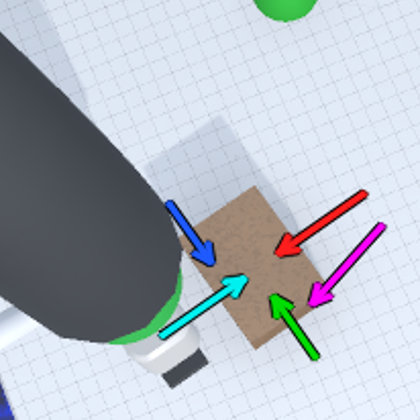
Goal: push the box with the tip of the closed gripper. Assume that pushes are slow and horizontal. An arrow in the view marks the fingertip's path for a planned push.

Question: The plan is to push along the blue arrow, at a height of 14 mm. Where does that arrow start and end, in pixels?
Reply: From (169, 203) to (210, 262)

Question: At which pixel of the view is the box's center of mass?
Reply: (255, 268)

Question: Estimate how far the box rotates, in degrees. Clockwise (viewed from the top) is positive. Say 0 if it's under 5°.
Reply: -14
